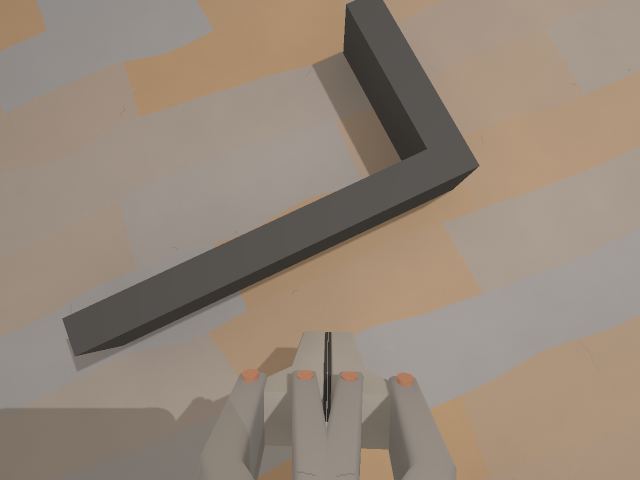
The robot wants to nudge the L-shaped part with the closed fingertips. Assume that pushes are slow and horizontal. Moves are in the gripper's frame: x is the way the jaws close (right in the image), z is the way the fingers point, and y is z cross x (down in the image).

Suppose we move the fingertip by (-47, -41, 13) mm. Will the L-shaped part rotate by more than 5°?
Yes.

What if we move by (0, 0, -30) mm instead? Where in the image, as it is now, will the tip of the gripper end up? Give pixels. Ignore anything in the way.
(327, 397)

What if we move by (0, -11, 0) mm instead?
(328, 325)
